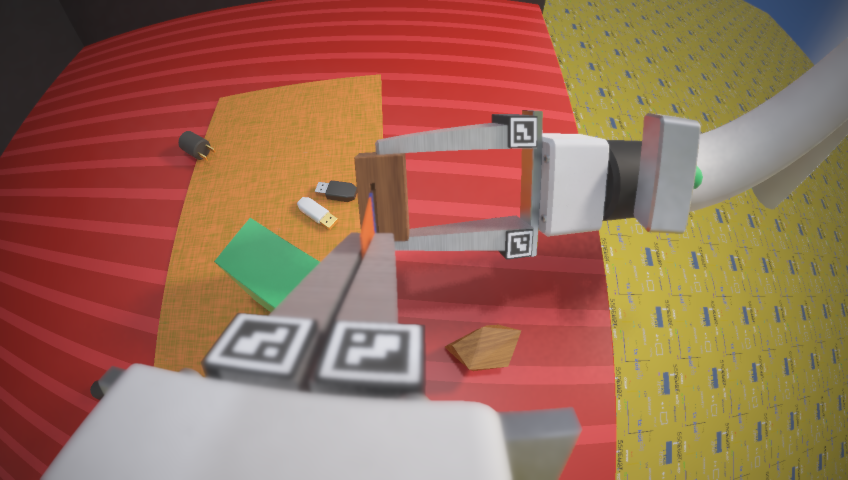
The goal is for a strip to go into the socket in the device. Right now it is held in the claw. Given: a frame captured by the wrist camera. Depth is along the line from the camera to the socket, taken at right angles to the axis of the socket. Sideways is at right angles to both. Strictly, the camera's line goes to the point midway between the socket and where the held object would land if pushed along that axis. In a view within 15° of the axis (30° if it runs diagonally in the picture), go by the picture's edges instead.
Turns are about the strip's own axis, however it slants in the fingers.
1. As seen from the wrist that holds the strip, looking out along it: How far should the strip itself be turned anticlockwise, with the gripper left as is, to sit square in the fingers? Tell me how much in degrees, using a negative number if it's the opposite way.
-4.6

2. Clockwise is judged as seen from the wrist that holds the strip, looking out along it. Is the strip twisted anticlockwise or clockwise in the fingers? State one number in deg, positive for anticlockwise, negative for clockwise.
4.6

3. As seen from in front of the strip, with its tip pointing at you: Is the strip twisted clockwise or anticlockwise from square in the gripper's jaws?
Clockwise
